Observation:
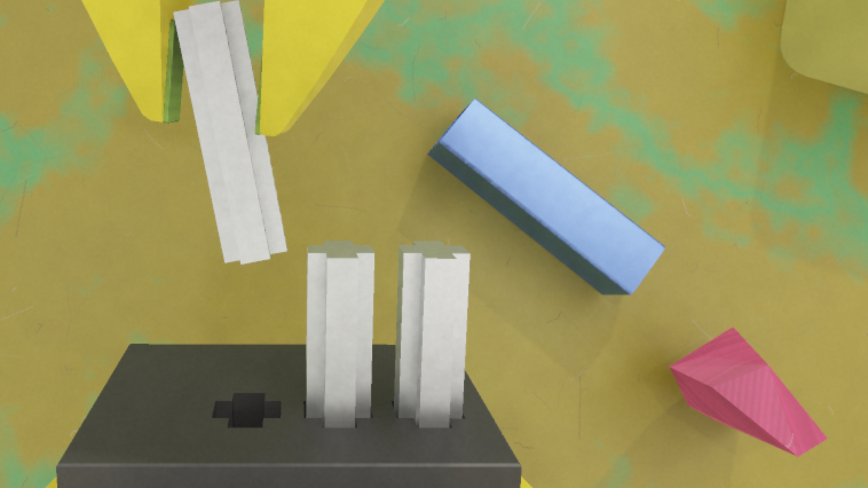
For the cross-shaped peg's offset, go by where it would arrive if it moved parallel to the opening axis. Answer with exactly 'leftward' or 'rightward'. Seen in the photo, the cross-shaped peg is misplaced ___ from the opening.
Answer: rightward
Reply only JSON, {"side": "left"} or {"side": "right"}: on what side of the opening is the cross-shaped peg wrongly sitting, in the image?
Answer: {"side": "right"}
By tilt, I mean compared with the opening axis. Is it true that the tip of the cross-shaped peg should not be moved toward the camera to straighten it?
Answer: Yes
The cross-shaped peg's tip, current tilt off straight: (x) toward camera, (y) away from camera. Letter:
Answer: x
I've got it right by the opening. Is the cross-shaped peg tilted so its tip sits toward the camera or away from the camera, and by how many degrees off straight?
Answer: Tip toward the camera, 1.9°
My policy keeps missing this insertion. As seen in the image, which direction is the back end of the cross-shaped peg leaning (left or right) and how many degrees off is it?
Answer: Left, 10.8 degrees
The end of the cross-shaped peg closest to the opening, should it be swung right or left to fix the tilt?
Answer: It should be swung left.
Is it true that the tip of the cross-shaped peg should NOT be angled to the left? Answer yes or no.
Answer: no
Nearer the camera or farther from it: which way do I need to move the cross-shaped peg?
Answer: Nearer the camera.
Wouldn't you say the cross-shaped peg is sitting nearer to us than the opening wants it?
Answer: No
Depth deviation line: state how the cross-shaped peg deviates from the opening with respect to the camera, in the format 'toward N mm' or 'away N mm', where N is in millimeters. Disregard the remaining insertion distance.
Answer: away 4.2 mm
